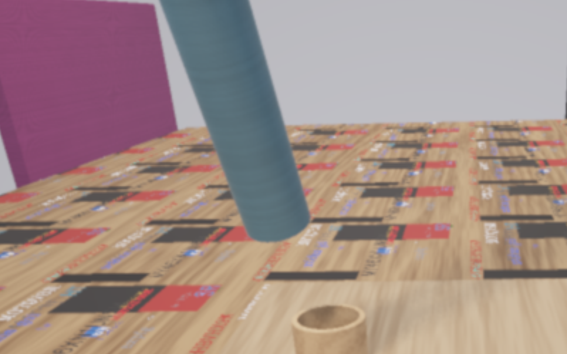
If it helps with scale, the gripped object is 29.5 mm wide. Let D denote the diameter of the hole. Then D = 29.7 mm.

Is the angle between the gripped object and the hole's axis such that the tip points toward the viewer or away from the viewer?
away
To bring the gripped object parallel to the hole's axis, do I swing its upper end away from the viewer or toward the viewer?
away
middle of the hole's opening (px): (328, 317)
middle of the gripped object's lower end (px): (278, 222)
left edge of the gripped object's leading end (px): (245, 229)
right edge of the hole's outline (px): (359, 313)
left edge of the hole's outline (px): (297, 320)
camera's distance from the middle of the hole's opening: 32.6 cm
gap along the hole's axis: 46.7 mm
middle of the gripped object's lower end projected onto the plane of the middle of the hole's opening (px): (291, 319)
